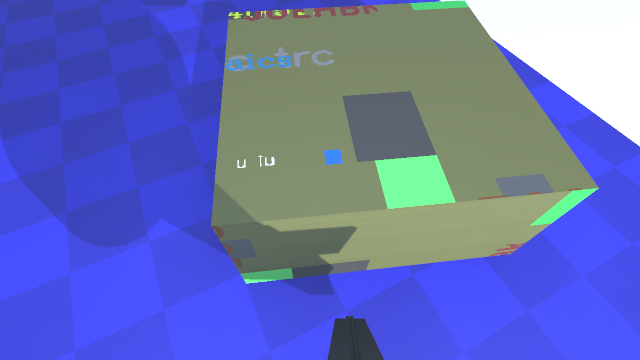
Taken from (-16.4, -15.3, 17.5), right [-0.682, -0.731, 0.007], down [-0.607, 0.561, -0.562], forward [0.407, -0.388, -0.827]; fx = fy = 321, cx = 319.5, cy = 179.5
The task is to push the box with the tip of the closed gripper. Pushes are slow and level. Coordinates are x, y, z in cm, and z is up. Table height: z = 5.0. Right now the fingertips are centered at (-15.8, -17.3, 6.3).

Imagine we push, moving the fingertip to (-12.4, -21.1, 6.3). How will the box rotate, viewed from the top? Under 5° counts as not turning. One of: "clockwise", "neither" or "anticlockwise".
neither
